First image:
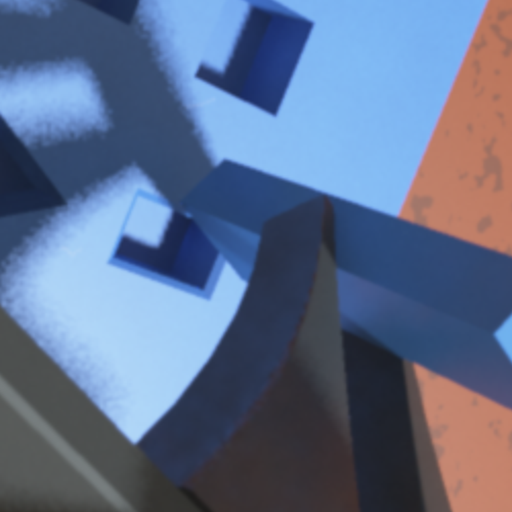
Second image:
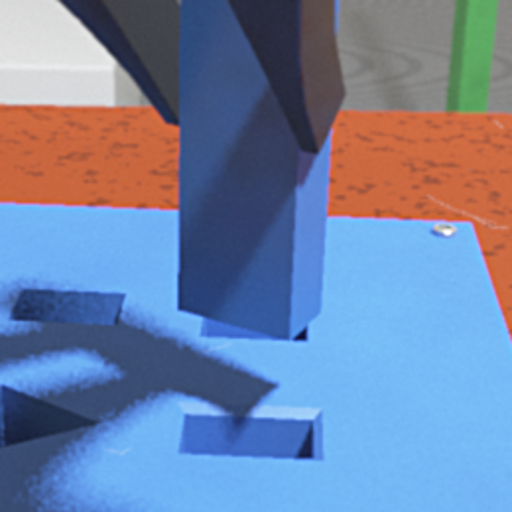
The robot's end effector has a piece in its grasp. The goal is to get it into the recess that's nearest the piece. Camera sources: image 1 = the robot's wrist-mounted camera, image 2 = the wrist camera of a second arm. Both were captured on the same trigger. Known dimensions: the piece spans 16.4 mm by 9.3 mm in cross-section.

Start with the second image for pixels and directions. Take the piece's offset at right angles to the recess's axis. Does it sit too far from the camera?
Yes.
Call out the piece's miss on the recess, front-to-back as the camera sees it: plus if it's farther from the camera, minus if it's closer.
+7.2 mm
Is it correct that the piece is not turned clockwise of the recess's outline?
No
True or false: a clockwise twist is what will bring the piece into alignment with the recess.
False
